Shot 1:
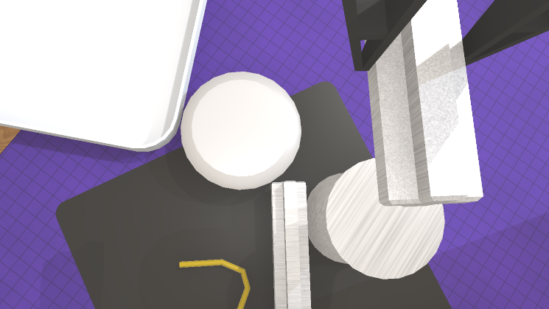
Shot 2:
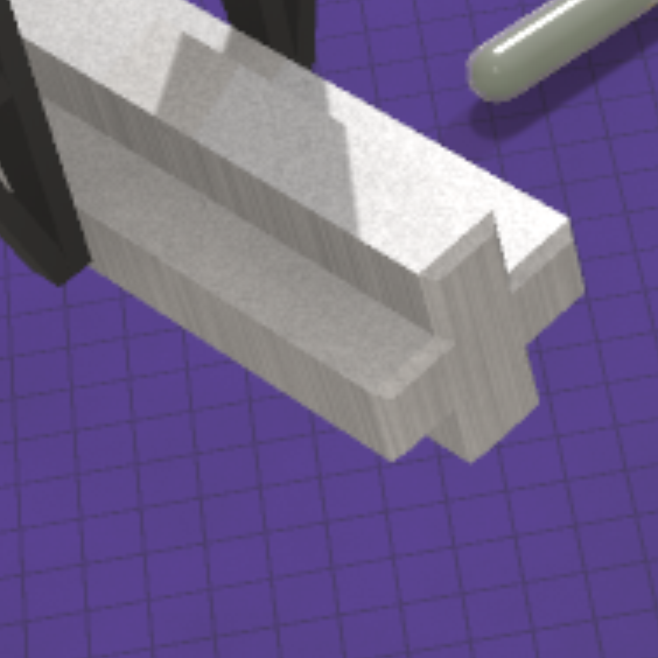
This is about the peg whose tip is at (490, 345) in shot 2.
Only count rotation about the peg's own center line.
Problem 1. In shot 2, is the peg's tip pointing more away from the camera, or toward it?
Toward
